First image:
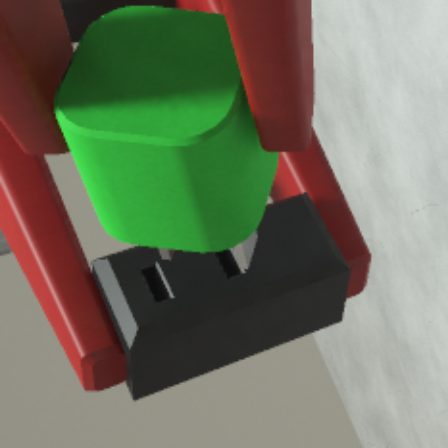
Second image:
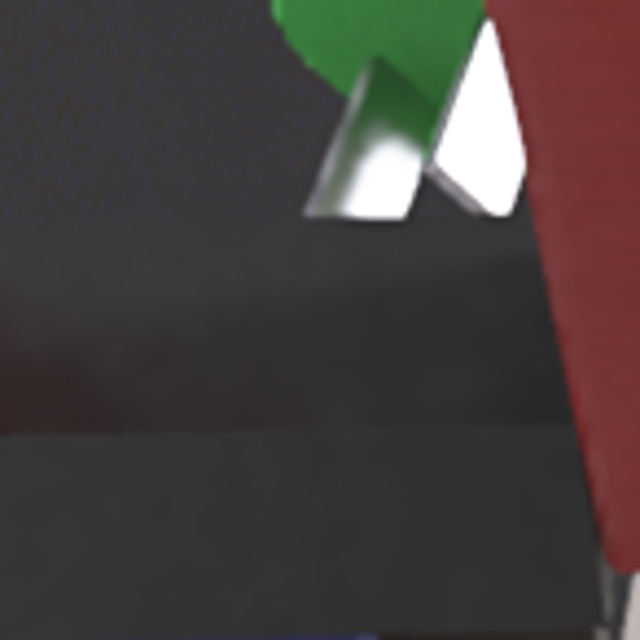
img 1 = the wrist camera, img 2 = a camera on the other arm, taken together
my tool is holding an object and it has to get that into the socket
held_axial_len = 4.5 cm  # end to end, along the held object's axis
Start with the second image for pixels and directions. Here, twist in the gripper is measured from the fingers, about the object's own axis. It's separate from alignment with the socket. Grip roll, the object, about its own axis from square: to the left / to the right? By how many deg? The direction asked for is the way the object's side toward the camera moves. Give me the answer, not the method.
Left, 9 deg

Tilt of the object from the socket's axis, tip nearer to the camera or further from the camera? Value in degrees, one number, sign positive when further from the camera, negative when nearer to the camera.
5

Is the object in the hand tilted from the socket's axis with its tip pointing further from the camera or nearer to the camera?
Further

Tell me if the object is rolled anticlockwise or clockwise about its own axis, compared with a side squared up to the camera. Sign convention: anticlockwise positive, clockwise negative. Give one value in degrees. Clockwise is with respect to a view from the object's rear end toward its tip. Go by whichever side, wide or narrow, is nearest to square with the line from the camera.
30

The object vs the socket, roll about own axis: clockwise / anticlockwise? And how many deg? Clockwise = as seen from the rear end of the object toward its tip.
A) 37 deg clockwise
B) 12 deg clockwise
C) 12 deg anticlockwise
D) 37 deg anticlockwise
A

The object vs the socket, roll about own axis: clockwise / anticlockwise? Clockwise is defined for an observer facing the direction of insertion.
Clockwise

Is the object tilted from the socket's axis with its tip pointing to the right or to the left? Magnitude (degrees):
Left, 9 deg

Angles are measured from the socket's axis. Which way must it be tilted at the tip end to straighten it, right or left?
right

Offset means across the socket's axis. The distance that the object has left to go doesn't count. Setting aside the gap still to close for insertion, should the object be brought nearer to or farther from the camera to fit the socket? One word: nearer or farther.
nearer

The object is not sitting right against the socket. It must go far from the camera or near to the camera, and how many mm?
Near to the camera, by 4.4 mm.
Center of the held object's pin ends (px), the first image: (210, 249)
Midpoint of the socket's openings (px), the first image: (192, 270)
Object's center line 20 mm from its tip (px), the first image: (189, 177)
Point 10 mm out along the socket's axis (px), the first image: (192, 236)
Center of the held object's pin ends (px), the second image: (398, 229)
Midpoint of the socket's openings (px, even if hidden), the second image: (393, 301)
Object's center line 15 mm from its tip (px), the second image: (453, 78)
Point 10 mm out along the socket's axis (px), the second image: (409, 194)
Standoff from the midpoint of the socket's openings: 11.0 mm
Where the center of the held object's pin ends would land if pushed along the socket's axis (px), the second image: (380, 347)
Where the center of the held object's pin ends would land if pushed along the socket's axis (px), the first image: (209, 286)

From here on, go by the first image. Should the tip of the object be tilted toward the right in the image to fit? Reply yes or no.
no

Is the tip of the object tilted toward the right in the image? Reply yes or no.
yes
